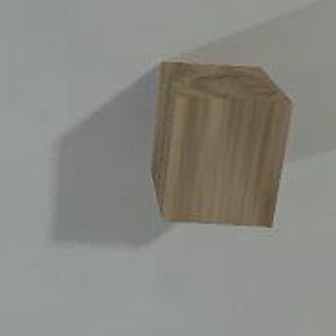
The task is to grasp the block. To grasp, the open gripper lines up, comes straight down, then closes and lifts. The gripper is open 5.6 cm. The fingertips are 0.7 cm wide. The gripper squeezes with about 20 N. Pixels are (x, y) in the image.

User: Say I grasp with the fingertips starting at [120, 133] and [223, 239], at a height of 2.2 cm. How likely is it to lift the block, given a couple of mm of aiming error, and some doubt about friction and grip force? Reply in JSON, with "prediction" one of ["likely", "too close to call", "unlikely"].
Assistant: {"prediction": "unlikely"}
